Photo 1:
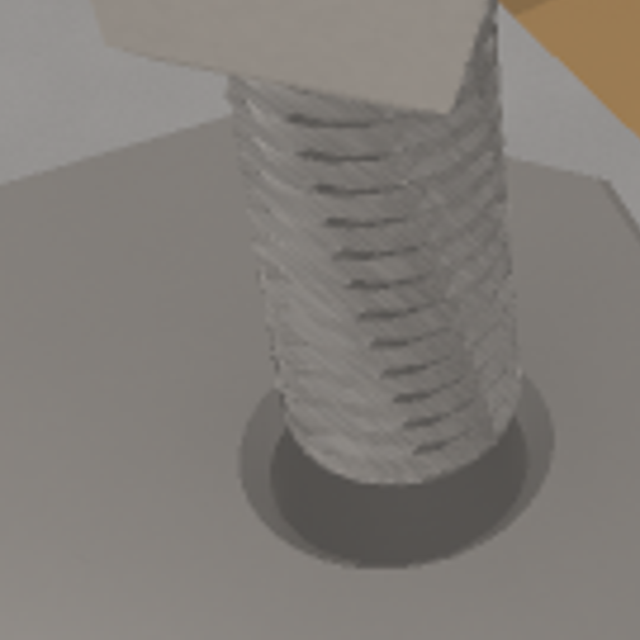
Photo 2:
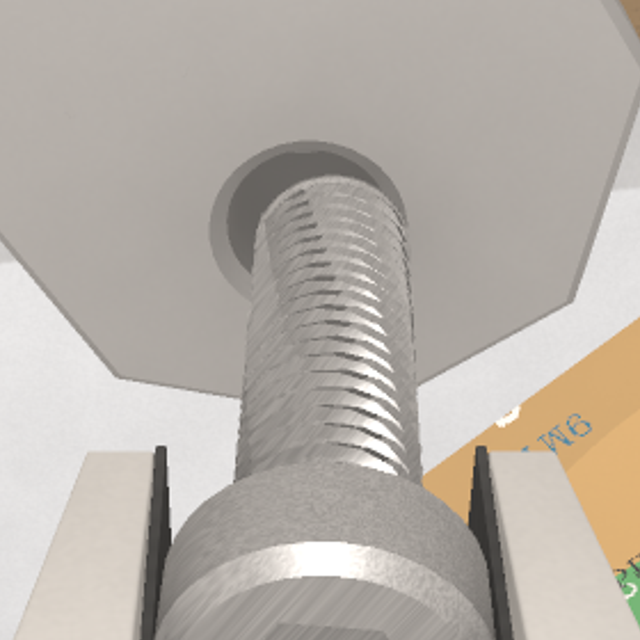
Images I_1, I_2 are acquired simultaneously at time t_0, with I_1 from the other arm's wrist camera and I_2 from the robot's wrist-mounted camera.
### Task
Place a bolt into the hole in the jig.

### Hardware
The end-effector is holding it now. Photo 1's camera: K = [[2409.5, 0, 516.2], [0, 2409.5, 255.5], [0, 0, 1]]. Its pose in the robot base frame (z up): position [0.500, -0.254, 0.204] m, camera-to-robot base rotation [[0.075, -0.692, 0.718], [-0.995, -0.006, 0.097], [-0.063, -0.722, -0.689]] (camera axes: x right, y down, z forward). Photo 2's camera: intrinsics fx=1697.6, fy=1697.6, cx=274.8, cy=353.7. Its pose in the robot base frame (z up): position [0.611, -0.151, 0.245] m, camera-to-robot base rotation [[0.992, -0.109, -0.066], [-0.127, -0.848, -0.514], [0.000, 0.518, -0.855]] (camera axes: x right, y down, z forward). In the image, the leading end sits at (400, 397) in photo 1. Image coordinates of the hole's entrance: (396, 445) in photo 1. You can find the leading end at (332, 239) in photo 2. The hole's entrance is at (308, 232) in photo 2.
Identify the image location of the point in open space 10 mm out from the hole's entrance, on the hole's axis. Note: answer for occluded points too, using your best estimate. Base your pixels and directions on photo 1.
(380, 338)

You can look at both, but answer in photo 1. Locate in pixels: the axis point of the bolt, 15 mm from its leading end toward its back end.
(382, 237)

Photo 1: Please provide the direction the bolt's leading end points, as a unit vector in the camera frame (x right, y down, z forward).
[0.04, 0.69, 0.72]

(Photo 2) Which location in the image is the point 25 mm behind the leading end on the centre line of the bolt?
(329, 374)

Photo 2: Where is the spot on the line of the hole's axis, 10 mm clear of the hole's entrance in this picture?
(310, 278)

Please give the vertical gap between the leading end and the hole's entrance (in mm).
2.0

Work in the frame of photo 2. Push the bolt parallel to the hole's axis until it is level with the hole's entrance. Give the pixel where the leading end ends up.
(332, 231)

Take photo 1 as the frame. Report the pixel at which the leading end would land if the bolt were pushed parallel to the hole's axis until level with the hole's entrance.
(403, 417)

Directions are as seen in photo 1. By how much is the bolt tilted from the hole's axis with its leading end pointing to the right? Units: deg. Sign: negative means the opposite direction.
-1

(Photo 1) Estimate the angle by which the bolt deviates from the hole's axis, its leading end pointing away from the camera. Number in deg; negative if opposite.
3

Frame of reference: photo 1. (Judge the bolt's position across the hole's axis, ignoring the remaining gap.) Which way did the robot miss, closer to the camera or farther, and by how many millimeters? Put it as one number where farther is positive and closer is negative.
+2.4 mm

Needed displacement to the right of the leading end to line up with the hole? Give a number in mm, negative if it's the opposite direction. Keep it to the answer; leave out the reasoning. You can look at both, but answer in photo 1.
-0.7

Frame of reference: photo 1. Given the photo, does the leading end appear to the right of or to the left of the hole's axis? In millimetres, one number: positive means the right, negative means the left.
0.7

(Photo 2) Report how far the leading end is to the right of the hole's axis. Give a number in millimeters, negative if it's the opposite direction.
2.5
